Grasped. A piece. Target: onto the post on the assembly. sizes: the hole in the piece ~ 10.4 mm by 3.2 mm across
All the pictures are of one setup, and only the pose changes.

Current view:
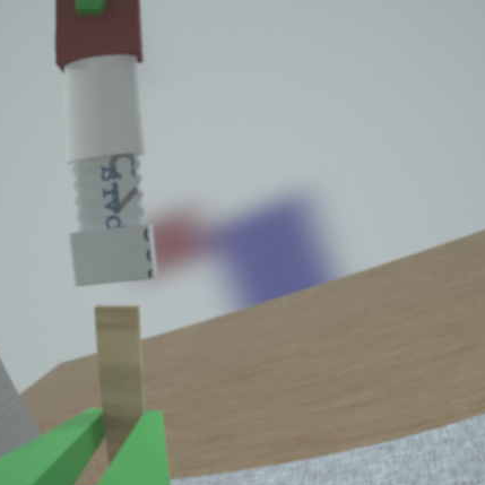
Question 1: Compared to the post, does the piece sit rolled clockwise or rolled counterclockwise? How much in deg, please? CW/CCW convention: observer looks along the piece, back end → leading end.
Counterclockwise, 4 deg

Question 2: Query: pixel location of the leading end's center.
[117, 279]

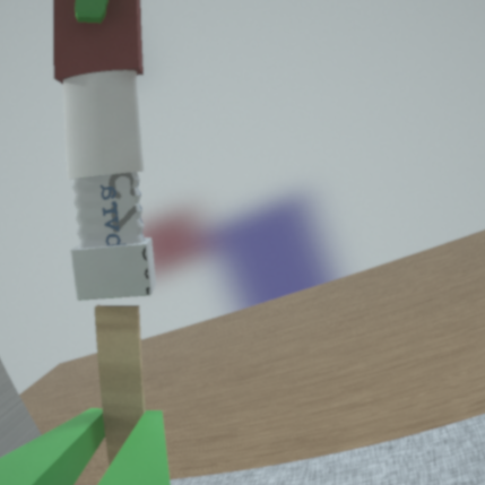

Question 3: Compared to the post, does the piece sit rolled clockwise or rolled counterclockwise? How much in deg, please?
Counterclockwise, 2 deg

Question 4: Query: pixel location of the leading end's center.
[117, 292]

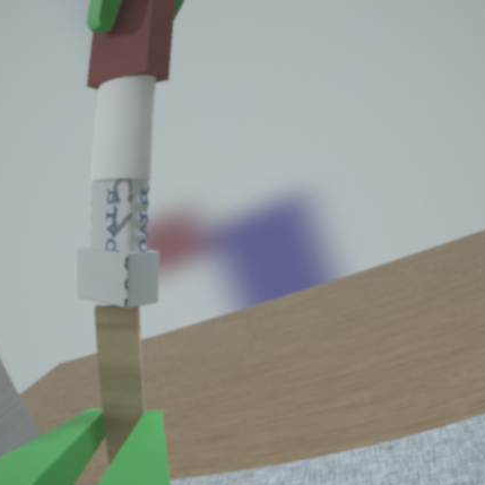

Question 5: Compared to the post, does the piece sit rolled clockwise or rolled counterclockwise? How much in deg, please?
Clockwise, 33 deg

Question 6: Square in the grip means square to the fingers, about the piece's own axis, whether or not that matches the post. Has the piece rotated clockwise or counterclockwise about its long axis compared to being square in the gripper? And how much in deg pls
Counterclockwise, 13 deg

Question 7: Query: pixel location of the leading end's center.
[116, 300]

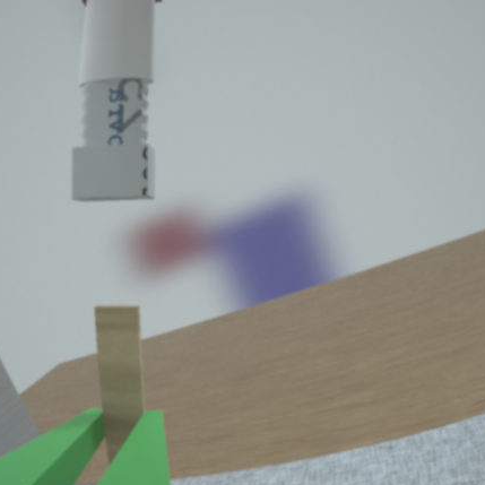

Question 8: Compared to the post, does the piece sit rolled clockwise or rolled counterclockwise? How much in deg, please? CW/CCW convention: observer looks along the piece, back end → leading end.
0 deg

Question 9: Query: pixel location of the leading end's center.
[113, 199]

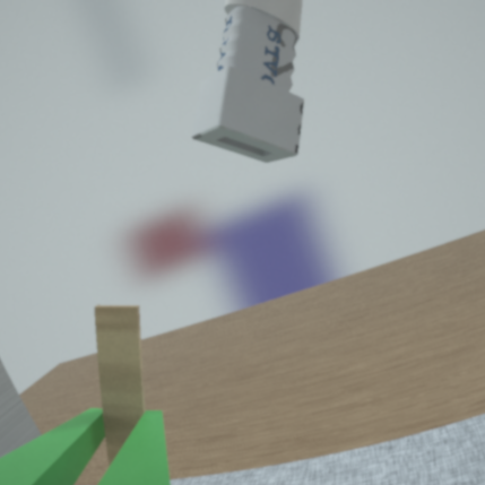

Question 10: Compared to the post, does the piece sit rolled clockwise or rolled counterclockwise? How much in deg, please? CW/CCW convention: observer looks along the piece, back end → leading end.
Counterclockwise, 31 deg

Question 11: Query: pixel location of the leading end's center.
[245, 146]

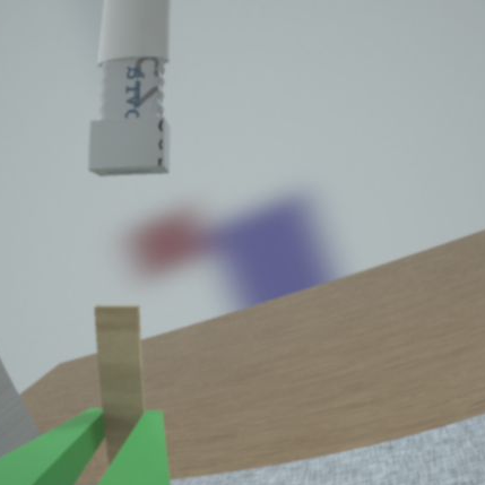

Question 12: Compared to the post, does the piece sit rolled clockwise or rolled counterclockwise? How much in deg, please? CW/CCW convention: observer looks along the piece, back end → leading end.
Clockwise, 2 deg

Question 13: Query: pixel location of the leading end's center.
[129, 171]

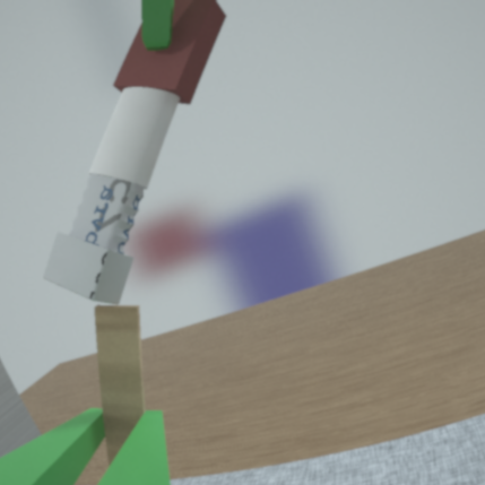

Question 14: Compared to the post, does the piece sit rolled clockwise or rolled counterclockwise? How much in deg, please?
Clockwise, 25 deg

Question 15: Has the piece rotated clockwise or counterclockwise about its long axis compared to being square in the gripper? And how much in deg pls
Clockwise, 27 deg

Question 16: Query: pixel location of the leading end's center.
[79, 291]

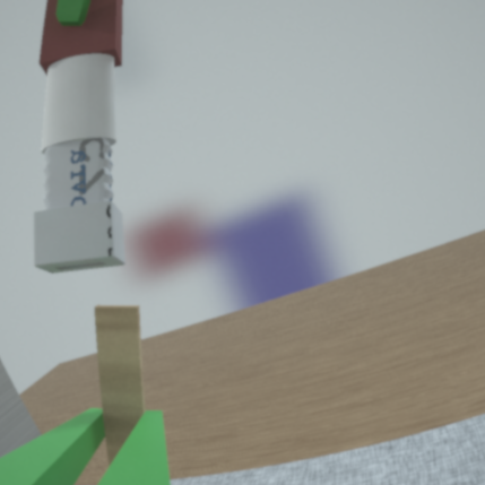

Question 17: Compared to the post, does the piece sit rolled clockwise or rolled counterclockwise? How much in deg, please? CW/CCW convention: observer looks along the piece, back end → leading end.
0 deg

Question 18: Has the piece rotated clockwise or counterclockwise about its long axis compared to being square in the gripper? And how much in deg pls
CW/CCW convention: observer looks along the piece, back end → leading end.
Counterclockwise, 1 deg

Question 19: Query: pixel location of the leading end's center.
[80, 266]
